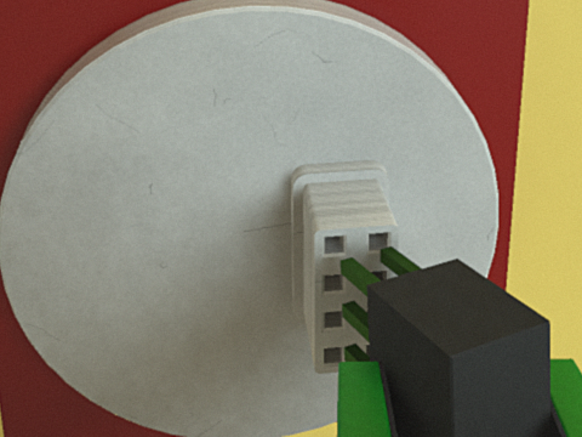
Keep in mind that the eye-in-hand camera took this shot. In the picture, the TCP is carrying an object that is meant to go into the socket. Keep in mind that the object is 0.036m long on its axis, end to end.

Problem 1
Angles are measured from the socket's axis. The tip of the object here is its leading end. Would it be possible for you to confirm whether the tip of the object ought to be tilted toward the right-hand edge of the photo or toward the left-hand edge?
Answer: It ought to be tilted toward the right-hand edge.

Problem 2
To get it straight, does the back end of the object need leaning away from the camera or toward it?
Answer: Away from the camera

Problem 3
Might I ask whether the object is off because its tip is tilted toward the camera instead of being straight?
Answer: No

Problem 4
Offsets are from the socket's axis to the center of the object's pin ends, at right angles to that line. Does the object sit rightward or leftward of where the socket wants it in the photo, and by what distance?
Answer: Rightward, 1.2 mm

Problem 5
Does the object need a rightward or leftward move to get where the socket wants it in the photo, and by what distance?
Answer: Leftward, 1.2 mm

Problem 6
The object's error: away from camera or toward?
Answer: Away from the camera.

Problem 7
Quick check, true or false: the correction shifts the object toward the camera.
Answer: True

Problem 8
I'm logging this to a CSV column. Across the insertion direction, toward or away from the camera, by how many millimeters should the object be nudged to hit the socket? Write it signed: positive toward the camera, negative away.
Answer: 1.0
